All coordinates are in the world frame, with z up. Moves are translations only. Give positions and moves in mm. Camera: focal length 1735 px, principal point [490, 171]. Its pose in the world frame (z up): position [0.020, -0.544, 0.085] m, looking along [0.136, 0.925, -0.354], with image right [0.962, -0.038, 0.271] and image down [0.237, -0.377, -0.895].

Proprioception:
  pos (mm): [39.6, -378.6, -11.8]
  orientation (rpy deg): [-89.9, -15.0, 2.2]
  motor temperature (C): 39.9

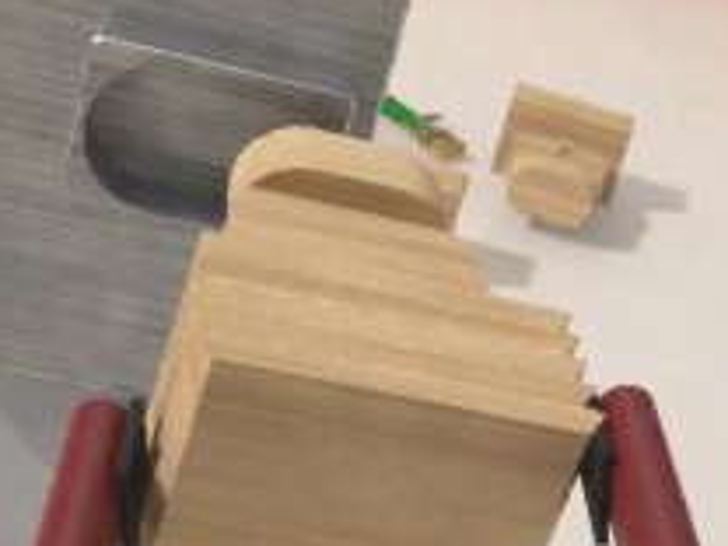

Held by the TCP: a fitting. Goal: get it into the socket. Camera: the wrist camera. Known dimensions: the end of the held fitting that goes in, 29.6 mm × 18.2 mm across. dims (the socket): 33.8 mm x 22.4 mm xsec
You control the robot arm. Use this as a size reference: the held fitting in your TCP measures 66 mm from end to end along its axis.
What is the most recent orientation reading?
[-89.9, -15.0, 2.2]
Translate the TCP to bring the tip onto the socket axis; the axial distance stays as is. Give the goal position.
[21.3, -379.3, -11.7]
